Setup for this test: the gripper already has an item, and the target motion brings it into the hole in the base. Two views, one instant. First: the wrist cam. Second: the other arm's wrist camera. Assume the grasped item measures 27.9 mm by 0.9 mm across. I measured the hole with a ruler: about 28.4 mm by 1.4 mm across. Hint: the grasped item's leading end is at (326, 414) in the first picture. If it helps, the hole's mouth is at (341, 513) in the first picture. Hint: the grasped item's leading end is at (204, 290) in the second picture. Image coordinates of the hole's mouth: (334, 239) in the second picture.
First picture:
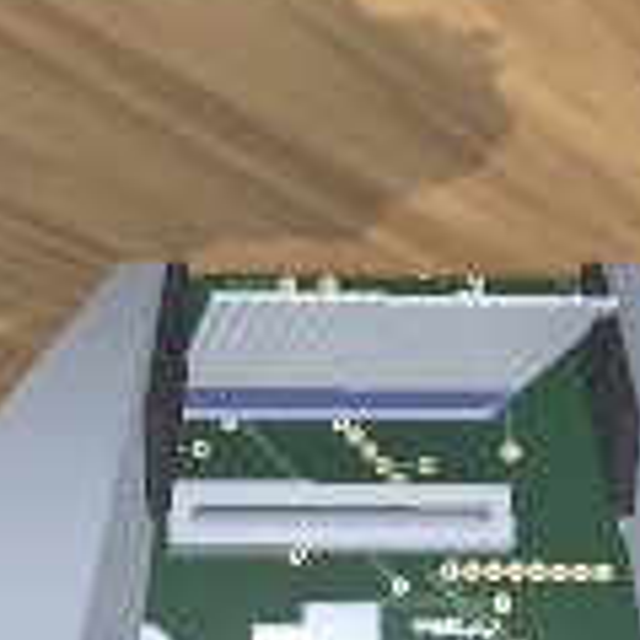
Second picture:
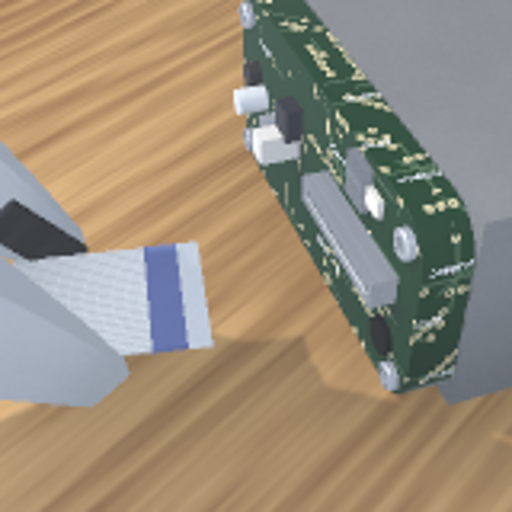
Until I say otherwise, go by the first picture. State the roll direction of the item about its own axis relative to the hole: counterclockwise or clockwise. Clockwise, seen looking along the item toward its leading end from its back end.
counterclockwise
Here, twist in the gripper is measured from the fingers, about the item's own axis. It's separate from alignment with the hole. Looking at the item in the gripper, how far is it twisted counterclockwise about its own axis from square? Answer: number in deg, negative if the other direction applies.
+2.4
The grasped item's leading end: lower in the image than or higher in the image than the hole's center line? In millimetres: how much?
3.9 mm higher
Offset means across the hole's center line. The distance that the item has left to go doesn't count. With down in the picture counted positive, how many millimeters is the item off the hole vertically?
-3.9 mm
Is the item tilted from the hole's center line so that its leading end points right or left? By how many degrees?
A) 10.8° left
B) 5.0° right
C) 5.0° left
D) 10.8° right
A
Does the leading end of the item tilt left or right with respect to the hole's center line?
left
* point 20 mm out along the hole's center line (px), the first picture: (342, 473)
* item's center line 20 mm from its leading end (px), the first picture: (376, 352)
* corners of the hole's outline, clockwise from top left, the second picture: (306, 191), (365, 286), (364, 292), (306, 196)
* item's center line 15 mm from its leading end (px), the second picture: (119, 300)
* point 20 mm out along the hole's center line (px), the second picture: (228, 263)
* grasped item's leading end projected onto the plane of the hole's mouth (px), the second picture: (336, 259)
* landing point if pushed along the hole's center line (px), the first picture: (327, 471)
